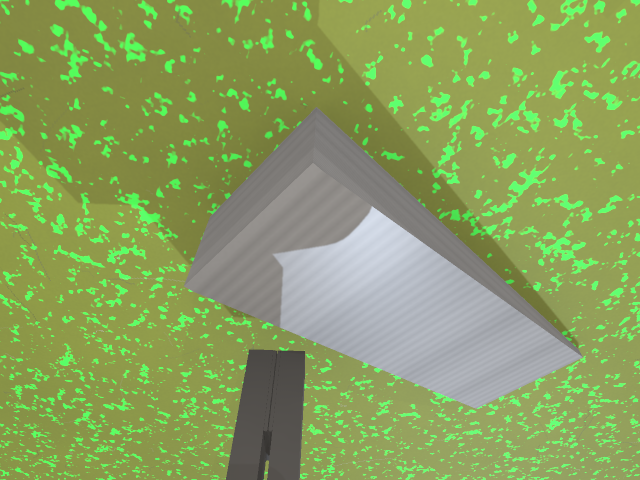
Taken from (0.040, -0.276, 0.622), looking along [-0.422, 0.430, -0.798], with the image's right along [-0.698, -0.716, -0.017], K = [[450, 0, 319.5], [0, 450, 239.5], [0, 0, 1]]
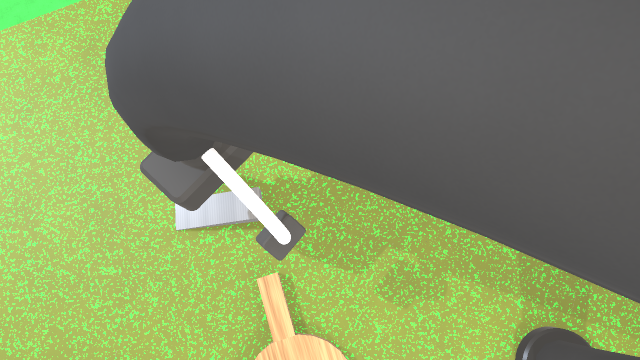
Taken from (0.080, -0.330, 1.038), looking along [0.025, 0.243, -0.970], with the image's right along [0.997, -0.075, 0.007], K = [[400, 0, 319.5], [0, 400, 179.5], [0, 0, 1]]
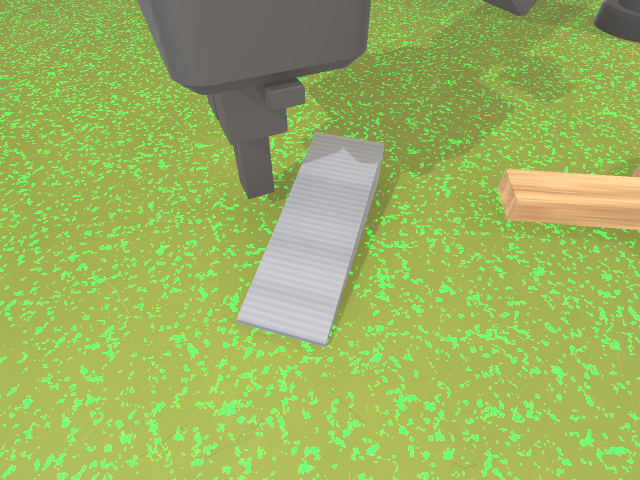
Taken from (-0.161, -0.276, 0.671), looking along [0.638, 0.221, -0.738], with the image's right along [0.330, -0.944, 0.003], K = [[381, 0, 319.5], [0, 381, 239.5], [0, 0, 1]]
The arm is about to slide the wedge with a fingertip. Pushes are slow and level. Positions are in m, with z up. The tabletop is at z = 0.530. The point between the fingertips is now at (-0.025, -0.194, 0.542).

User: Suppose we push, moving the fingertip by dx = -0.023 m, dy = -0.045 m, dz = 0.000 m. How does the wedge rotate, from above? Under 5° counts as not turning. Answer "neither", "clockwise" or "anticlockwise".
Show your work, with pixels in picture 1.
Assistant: The push goes from (277, 366) to (459, 332).
In picture 1, it goes mostly right.
The center of mass is at (382, 284). Projected to the push's height, it's at (383, 295).
The push's line passes below the center of mass.
Pushing right, below the center of mass, turns it counterclockwise.
Answer: anticlockwise
